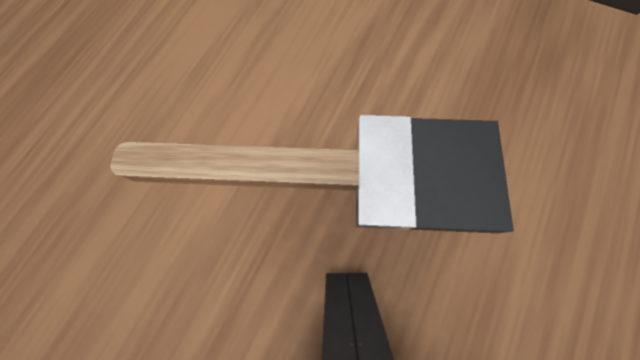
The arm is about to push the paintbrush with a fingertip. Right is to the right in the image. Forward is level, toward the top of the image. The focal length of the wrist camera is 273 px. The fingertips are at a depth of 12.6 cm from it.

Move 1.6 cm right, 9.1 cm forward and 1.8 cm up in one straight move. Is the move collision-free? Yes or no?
No

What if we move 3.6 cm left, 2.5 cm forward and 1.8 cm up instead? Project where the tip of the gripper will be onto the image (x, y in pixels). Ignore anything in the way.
(264, 222)
